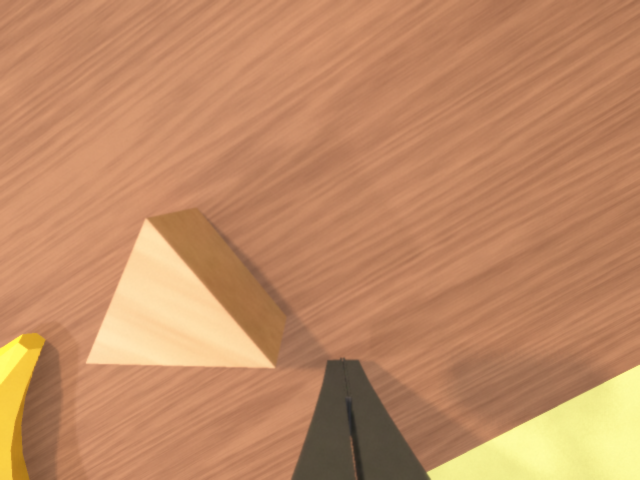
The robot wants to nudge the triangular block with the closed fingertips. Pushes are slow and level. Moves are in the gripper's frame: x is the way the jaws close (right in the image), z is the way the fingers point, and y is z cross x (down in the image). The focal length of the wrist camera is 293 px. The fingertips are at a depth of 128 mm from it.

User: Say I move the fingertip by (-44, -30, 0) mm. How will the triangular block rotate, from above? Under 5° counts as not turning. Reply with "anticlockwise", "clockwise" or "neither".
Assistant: anticlockwise

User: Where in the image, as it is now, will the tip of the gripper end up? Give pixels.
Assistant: (237, 311)

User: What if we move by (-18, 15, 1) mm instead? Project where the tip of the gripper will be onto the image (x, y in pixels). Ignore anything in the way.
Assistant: (302, 402)

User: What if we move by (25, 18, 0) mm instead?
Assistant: (397, 409)
